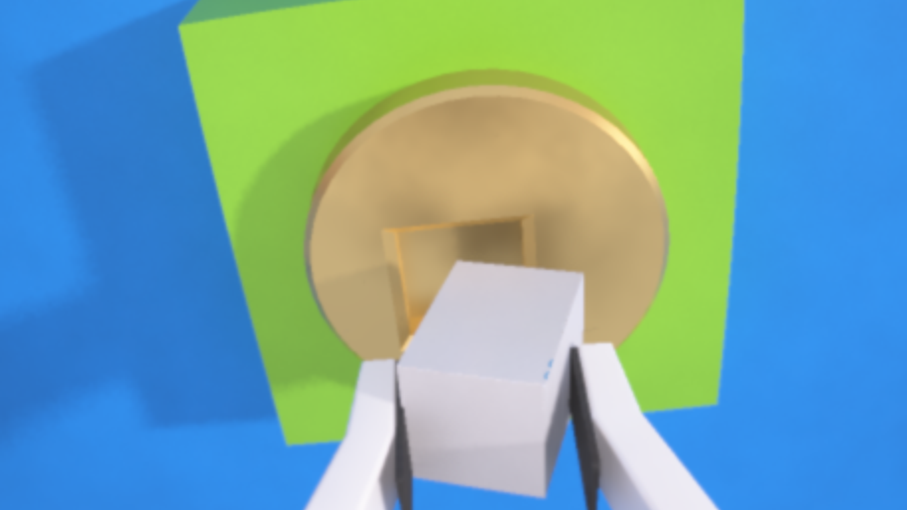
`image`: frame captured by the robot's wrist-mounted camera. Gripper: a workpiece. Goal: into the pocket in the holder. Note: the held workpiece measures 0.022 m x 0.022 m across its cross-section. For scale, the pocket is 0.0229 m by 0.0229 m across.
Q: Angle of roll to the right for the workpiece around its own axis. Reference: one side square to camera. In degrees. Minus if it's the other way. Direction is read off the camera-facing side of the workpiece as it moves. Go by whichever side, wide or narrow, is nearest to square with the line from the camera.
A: -20
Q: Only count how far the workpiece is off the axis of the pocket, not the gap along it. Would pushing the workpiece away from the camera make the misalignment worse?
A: Yes
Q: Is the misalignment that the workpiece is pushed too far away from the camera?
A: Yes
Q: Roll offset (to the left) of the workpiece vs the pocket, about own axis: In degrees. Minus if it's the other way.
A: -2
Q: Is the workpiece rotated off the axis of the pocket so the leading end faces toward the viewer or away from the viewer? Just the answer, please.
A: Away
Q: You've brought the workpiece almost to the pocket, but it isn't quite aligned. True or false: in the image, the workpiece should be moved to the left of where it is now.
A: True
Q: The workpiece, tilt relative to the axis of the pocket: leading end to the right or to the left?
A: Right
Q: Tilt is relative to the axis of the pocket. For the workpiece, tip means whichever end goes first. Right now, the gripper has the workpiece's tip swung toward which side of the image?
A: Right
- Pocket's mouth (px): (464, 285)
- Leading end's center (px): (521, 320)
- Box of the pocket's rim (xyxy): [393, 225, 529, 341]
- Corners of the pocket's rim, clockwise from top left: (393, 238), (523, 225), (529, 330), (409, 341)
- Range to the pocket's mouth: 16.9 cm
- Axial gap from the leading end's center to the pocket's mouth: 10.2 mm
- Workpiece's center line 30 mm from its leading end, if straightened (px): (538, 437)
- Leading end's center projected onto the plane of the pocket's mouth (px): (516, 289)
